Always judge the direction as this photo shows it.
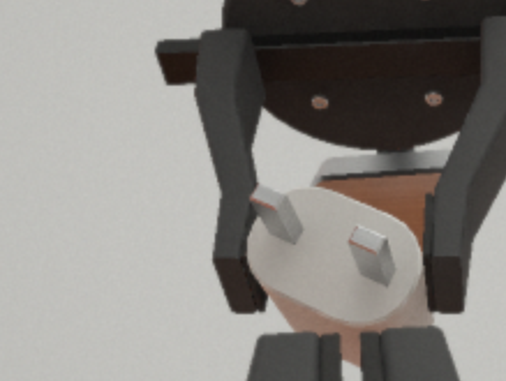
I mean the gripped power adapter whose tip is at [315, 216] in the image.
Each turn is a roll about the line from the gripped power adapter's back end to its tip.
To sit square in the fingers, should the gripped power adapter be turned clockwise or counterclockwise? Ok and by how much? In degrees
25° counterclockwise

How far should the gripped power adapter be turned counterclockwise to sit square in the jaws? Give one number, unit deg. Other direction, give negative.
25

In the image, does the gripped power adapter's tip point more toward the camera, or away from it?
Toward
